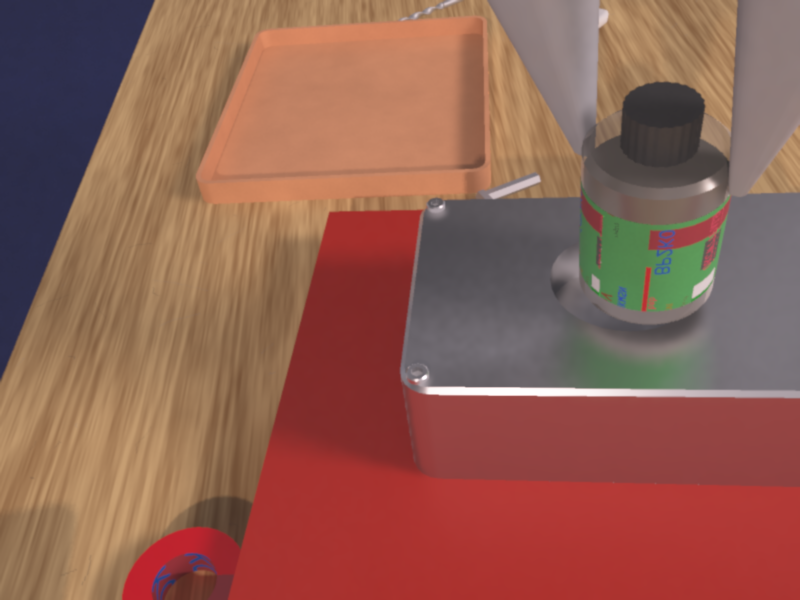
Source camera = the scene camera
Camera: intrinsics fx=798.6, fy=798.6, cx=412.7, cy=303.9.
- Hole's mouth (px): [622, 279]
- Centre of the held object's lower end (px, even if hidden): [644, 279]
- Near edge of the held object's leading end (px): [638, 323]
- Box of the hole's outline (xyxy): [550, 234, 697, 330]
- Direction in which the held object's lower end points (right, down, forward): [0.14, 0.66, 0.74]
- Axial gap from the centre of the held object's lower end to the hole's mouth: 3.8 mm
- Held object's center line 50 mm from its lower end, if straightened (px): [665, 139]
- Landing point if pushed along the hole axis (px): [642, 288]
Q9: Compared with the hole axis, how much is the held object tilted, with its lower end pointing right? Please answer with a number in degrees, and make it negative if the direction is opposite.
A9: 2
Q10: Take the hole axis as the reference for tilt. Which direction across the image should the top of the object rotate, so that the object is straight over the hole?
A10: Right
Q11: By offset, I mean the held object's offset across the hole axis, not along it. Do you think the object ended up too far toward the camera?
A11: Yes
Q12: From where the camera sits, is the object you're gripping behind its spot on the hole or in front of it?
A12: In front
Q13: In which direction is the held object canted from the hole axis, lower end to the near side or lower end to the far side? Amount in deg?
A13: Far side, 5°
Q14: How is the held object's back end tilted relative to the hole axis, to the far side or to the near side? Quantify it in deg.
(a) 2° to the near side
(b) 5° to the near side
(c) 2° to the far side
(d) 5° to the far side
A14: b
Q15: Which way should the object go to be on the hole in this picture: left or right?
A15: left
